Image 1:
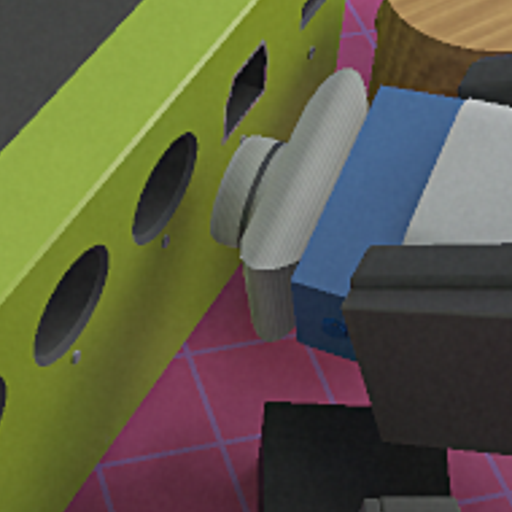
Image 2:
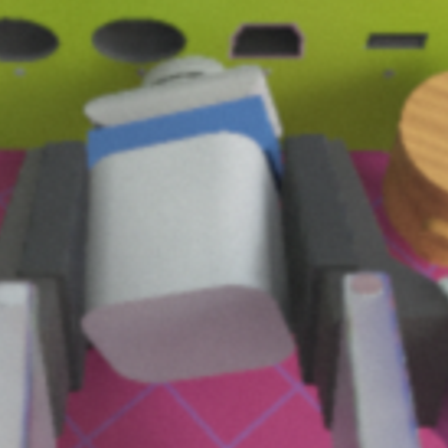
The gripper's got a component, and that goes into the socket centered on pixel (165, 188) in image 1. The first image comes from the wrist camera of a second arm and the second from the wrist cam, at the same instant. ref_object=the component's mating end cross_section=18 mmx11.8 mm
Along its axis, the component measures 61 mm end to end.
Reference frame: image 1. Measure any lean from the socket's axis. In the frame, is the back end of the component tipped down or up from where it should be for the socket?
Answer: up

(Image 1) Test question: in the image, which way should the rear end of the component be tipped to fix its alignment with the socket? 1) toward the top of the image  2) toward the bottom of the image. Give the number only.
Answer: 2

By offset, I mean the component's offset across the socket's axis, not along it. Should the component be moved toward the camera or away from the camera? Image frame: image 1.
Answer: toward the camera

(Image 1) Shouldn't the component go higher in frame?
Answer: No

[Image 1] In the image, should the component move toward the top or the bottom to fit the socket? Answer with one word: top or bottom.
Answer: bottom

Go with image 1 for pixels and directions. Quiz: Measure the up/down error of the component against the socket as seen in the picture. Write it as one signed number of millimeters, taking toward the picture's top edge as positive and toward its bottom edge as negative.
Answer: +3.2 mm
